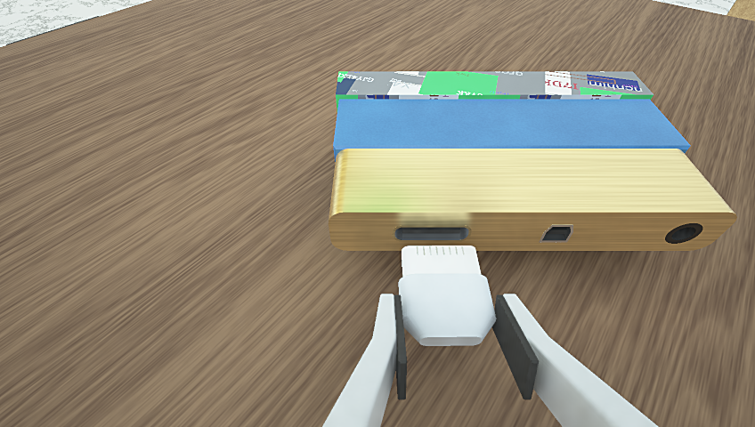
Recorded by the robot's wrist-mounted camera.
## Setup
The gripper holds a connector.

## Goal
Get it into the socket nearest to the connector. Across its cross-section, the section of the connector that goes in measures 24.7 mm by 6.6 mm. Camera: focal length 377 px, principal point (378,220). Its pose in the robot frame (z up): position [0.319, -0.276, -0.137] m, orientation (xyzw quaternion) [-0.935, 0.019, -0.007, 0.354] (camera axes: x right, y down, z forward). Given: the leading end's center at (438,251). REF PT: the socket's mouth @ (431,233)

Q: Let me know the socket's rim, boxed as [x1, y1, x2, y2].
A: [394, 227, 468, 240]

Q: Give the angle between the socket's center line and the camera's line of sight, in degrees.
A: 51

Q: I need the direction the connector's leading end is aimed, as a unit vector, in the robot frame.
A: [0.03, 1.00, 0.00]

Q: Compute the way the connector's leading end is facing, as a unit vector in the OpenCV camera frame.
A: [-0.01, -0.75, 0.66]

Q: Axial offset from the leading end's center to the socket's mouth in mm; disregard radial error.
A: 5.9 mm

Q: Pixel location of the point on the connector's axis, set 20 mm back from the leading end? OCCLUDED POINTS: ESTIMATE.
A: (445,304)

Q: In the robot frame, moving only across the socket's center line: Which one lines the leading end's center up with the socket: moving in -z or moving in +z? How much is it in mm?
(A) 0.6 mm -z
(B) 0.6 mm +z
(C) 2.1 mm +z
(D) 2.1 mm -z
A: C

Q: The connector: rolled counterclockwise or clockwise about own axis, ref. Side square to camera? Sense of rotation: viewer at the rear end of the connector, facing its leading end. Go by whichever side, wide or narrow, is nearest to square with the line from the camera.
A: clockwise

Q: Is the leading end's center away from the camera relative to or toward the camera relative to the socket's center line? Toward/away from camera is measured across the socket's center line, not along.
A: away

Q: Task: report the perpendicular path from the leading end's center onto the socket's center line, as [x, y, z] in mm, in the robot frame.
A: [-1.8, 0.1, 2.1]

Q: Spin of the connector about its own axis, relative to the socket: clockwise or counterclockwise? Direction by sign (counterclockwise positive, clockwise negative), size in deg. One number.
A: 0

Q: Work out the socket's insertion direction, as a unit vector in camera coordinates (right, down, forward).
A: [0.00, -0.75, 0.66]

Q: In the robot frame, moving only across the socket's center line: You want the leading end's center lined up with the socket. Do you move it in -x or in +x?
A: -x

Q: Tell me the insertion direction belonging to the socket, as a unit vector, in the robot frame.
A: [0.04, 1.00, 0.00]

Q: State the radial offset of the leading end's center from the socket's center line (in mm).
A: 2.8
